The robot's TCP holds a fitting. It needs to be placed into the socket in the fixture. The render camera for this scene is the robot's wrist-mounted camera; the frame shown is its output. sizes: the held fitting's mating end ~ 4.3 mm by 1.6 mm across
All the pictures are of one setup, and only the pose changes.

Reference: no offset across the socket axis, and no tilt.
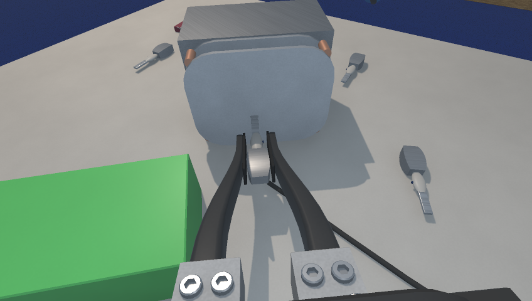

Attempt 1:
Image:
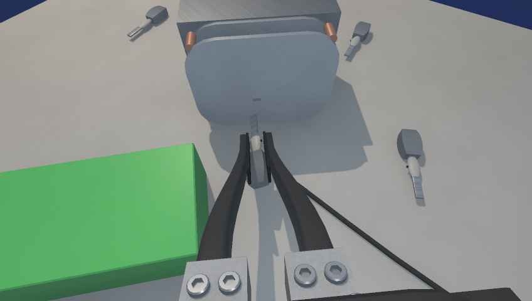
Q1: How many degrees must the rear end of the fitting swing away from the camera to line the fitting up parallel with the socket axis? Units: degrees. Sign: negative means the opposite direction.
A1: 0.0

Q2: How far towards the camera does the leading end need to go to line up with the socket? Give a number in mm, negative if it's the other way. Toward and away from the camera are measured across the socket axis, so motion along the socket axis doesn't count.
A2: +2.6

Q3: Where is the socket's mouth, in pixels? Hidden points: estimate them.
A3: [256, 99]

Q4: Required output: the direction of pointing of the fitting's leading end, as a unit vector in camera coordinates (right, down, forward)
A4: [-0.08, -0.83, 0.54]

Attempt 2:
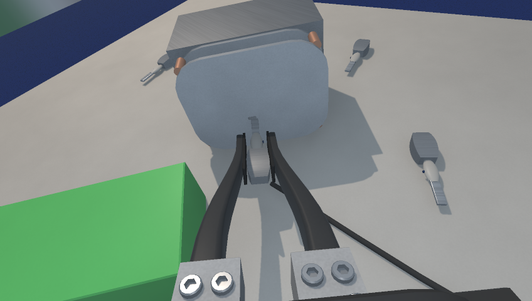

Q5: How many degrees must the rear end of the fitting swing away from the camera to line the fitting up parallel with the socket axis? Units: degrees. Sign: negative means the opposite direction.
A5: -0.1

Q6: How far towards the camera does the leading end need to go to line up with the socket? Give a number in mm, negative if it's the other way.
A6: +1.1

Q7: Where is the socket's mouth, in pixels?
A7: [252, 117]

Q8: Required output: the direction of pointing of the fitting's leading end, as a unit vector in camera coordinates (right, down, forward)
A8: [-0.08, -0.73, 0.68]

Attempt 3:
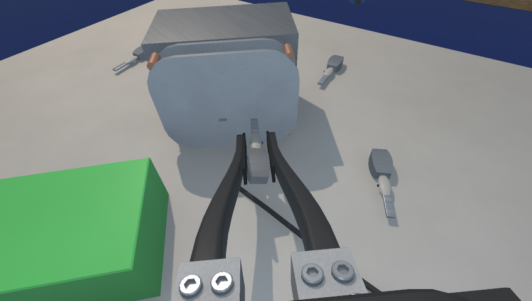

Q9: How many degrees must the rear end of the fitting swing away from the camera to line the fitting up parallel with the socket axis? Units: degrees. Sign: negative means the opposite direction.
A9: 0.0

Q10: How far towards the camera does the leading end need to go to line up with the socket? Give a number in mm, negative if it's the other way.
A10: -2.5

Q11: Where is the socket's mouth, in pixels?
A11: [223, 119]

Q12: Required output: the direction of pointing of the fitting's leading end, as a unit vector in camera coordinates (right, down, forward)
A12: [-0.08, -0.73, 0.68]

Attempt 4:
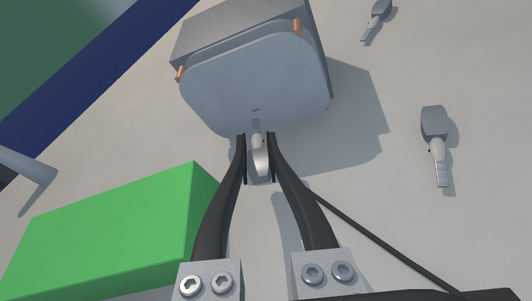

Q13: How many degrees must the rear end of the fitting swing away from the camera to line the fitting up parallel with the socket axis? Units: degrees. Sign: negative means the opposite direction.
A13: +6.4

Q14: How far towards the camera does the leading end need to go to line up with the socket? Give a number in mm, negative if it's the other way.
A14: -2.3

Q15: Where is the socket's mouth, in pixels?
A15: [255, 110]

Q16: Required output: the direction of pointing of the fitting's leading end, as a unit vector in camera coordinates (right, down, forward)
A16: [-0.08, -0.73, 0.68]
